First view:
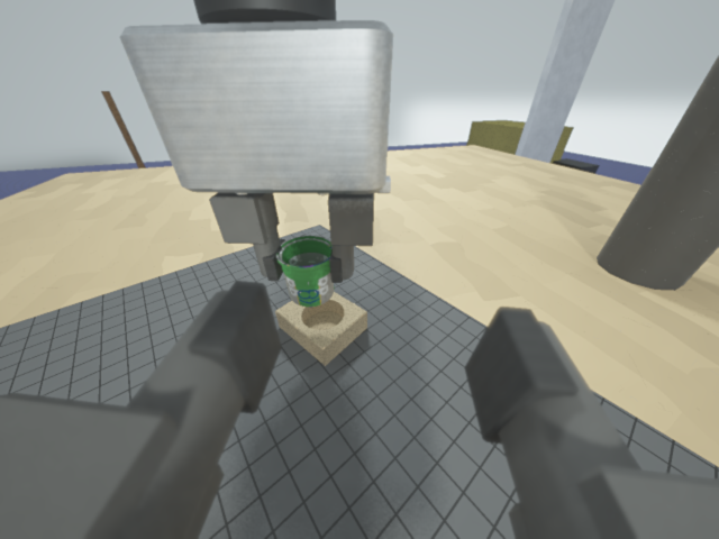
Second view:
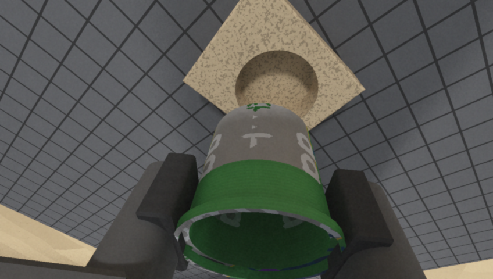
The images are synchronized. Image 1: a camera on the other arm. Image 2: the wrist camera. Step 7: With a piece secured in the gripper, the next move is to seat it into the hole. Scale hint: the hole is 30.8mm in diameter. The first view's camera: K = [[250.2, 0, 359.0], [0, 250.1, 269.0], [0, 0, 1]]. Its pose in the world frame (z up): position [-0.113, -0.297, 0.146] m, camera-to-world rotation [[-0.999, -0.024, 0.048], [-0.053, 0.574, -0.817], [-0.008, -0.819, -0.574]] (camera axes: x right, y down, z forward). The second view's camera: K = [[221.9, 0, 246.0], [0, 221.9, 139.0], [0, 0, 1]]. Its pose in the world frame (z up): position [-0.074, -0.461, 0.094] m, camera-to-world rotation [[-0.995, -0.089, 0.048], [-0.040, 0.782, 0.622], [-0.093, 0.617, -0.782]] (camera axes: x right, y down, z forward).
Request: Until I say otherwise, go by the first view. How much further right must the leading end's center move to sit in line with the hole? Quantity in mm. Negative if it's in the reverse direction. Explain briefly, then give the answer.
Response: Leading end at (312, 290), hole at (323, 313)
Gap along the axis ≈ 25.0 mm
Pushed straight in, it lands at (316, 318)
Its miss has a component of 7.5 px left
Scale that way ≈ 1.43 px/mm
Offset = 7.5 / 1.43 = 5.2 mm
=> +5.2

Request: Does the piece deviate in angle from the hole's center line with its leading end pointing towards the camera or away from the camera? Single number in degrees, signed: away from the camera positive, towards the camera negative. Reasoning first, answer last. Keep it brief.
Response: If it were straight, the piece would be seen about 51° from end-on
It's seen about 47° from end-on
Its back end leans 51 - 47 = 4° towards the camera, so its leading end points away from the camera
=> +4

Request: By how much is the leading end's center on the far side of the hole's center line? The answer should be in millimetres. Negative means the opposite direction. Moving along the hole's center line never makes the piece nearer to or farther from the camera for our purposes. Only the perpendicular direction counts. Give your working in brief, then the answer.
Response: The first view: leading end at (312, 290), hole at (323, 313)
The second view: leading end at (261, 143), hole at (275, 92)
Let g be the gap along the axis, d the offset away from the first view's camera, and s the offset to the right in the first view
s ≈ -5.2 mm
In the first view it looks 15.4 mm out along the axis: 0.72 g + 0.7 d + 0.01 s = 15.4
In the second view it looks 14.7 mm out along the axis: 0.44 g - 0.89 d - 0.13 s = 14.7
Solving: g = 24.8 mm, d = -3.5 mm
=> -3.5

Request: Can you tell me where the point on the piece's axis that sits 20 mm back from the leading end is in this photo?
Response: (308, 266)

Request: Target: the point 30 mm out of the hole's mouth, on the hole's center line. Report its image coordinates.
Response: (318, 280)

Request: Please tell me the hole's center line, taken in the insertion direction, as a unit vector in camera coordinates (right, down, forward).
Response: [0.01, 0.82, 0.57]

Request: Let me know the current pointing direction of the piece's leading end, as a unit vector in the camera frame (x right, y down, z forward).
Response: [-0.01, 0.78, 0.62]

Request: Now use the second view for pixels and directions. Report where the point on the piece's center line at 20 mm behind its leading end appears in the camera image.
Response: (259, 201)

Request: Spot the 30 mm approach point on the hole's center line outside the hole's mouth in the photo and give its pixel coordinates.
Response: (276, 142)

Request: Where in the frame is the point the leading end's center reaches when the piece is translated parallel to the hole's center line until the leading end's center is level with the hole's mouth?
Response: (263, 102)
